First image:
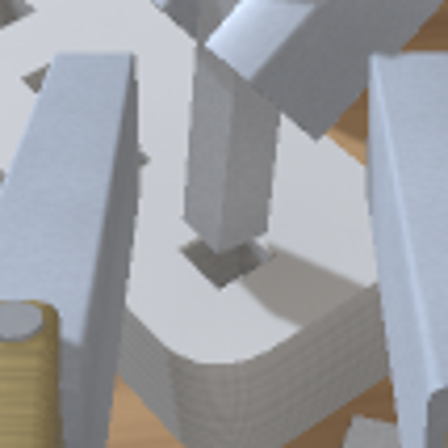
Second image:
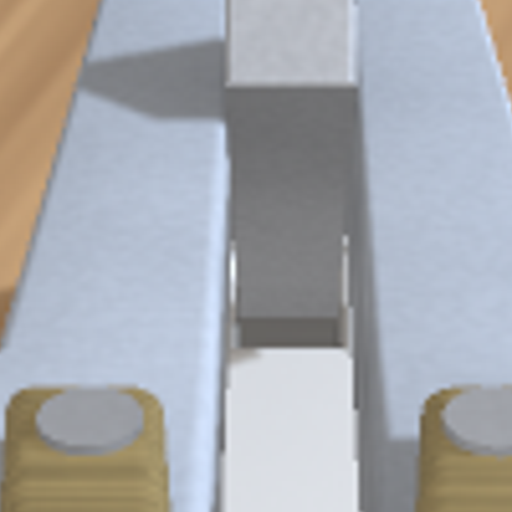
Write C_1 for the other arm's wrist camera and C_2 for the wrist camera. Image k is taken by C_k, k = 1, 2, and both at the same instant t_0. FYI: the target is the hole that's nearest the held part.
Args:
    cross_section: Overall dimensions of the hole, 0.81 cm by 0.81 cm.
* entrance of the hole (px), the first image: (226, 252)
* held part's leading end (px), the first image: (224, 228)
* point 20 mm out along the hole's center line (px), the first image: (213, 132)
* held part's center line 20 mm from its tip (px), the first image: (237, 92)
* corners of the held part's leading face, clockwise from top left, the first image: (182, 221), (230, 201), (266, 234), (218, 255)
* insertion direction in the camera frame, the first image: [0.07, 0.77, 0.63]
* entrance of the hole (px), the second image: (287, 297)
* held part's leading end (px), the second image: (288, 271)
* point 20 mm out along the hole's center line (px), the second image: (289, 162)
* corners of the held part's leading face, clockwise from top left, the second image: (239, 224), (337, 224), (338, 319), (238, 318)
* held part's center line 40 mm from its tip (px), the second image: (289, 65)
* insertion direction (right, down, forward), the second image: [0.00, 0.57, 0.82]
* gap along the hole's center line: 4.2 mm
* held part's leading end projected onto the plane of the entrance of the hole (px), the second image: (287, 297)
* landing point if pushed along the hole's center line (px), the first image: (227, 252)
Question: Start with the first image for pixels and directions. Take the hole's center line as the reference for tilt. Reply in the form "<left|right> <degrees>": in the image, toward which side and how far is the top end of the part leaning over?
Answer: right 9
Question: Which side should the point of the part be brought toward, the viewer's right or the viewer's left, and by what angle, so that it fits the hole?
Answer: The viewer's right, 9°
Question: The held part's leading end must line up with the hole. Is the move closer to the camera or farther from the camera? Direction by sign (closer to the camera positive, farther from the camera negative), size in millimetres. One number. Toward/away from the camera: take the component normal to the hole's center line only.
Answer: 0.0
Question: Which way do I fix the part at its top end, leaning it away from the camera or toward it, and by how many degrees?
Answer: Toward the camera, 5°
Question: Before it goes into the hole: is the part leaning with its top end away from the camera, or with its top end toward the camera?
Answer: away
